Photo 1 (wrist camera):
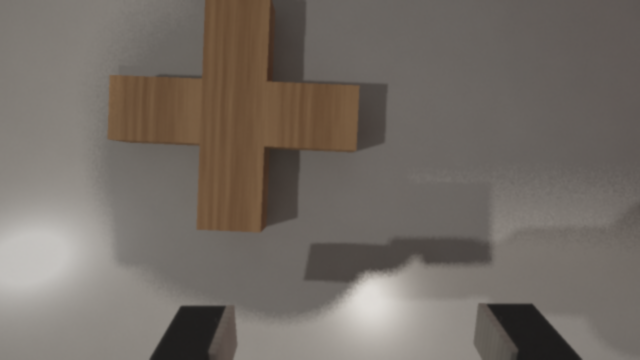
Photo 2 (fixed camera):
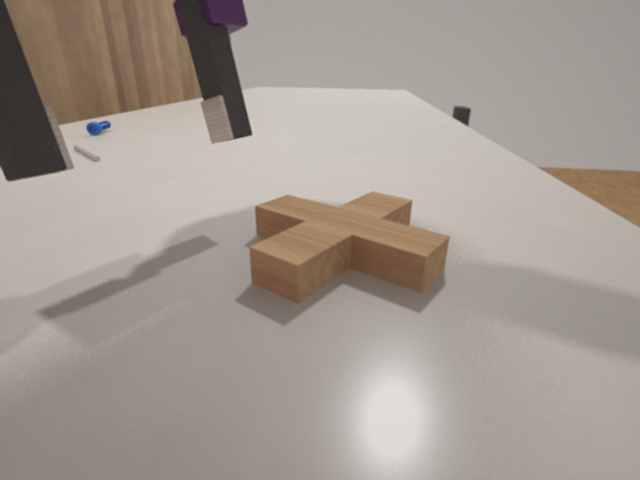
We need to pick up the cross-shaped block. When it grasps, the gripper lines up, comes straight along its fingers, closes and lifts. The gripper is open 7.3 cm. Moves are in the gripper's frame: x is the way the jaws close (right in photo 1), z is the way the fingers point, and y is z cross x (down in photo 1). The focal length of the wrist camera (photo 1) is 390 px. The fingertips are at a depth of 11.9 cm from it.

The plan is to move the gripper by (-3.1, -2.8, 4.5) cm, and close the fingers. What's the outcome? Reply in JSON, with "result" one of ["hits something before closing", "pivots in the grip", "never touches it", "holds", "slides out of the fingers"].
{"result": "holds"}
